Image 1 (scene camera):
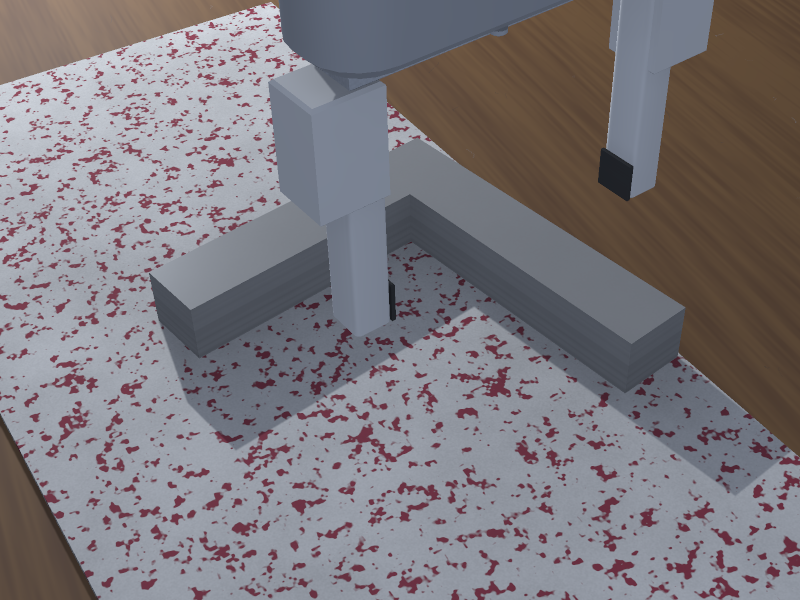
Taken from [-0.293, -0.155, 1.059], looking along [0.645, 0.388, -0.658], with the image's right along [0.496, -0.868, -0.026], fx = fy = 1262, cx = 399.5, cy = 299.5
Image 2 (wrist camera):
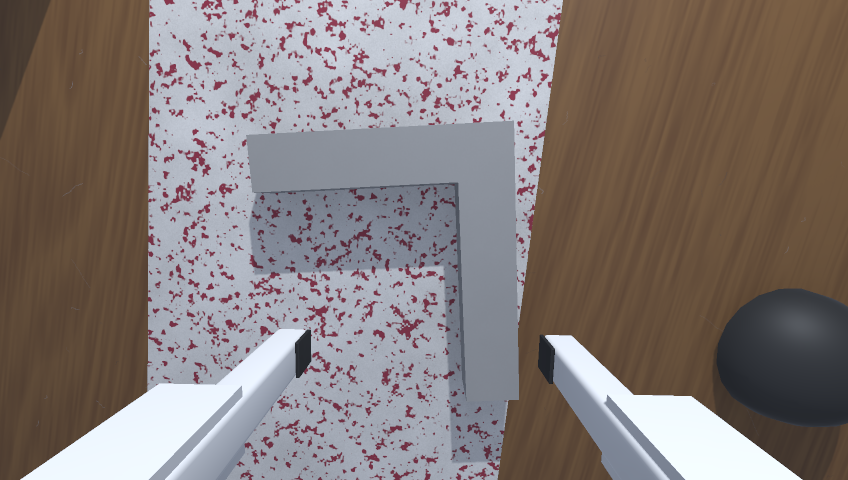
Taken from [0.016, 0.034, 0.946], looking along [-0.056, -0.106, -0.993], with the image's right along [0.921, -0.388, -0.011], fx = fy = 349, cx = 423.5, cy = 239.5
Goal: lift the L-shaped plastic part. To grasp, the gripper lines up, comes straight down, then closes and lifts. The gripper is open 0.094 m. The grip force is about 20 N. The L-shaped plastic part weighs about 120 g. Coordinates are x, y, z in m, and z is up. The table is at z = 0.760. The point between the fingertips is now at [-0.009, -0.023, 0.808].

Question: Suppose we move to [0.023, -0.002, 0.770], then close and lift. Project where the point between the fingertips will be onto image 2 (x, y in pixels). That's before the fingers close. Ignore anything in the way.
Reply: [467, 258]

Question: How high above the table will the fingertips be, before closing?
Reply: 0.010 m

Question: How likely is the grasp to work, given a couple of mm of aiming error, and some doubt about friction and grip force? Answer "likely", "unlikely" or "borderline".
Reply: likely

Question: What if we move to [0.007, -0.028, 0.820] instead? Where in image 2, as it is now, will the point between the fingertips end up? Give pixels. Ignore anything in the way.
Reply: [468, 358]

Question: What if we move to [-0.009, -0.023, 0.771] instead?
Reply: [425, 317]

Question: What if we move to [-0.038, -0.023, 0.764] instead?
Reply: [376, 332]

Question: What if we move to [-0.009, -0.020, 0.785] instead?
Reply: [422, 322]

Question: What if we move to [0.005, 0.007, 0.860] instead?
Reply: [428, 312]

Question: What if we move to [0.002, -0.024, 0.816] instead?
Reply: [451, 349]
